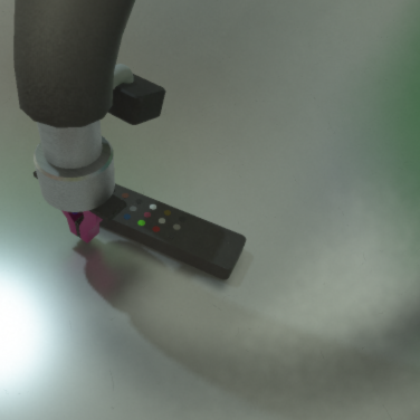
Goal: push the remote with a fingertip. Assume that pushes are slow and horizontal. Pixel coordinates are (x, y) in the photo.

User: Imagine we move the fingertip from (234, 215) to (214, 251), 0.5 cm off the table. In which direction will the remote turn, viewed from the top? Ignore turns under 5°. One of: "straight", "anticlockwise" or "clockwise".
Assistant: clockwise
